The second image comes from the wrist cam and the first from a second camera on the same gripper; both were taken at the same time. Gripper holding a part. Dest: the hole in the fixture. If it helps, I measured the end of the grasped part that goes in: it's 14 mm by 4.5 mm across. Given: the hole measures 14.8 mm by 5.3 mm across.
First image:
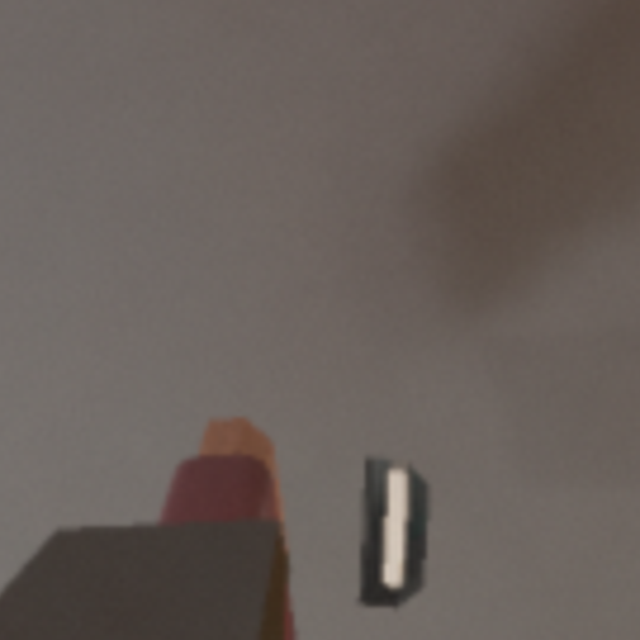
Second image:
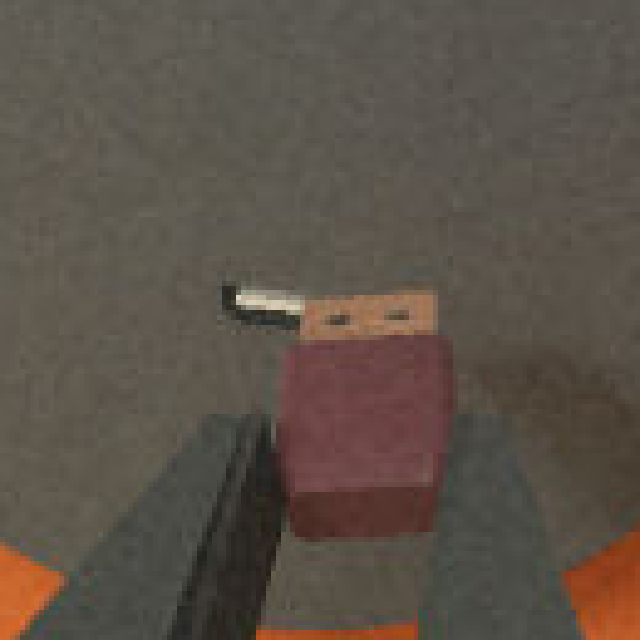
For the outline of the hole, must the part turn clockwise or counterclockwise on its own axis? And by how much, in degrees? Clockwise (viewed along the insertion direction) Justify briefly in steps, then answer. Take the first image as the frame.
Across its leading end, its midline runs from (221, 501) to (281, 497)
Matched to the hole, that would run from (221, 497) to (281, 501)
So it's rolled about 9° counterclockwise
Answer: clockwise, 9°
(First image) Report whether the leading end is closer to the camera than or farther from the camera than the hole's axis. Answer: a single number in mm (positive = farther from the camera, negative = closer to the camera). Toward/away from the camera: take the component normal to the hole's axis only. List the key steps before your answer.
The first image: leading end at (251, 499), hole at (394, 535)
The second image: leading end at (370, 311), hole at (283, 310)
Let g be the gap along the axis, d the offset away from the first image's camera, and s the offset to the right in the first image
s ≈ -11.4 mm
In the first image it looks -1.1 mm out along the axis: 0.58 g + 0.81 d + 0.04 s = -1.1
In the second image it looks 9.0 mm across the axis (right is positive): -1.0 d + 0.06 s = 9.0
Solving: g = 12.4 mm, d = -9.7 mm
Answer: -9.7
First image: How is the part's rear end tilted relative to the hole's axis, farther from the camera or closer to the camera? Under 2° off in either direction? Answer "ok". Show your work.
Leading end at (251, 499)
10 mm back along its center line: (234, 566)
If it were straight, that would be at (233, 578)
The difference has a component of 11.2 px closer to the camera
At about 11.19 px/mm, that's 11.2 / 11.19 = 1.0 mm
Its rear end leans asin(1.0 / 10) = 6° that way, so its leading end points farther from the camera
Answer: closer
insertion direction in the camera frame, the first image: [0.00, -0.54, 0.84]
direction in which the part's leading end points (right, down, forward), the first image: [-0.02, -0.46, 0.89]
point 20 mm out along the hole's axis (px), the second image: (255, 418)
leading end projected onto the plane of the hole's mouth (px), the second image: (383, 248)
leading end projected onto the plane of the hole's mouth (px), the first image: (272, 411)
